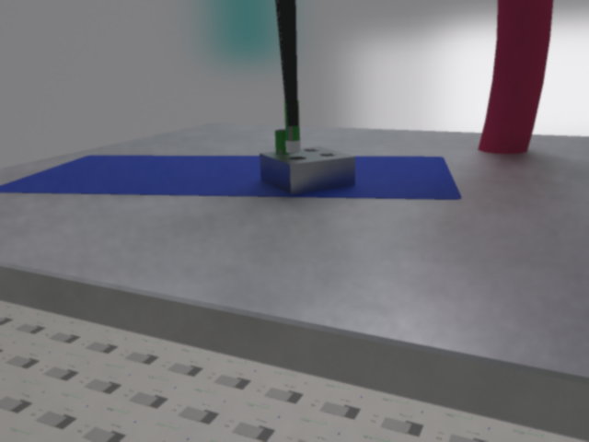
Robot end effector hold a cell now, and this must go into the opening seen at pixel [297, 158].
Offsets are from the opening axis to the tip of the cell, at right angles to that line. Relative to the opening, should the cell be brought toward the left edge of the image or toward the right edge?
It should be brought toward the right edge.
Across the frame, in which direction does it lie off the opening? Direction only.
left
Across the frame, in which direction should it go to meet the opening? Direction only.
right
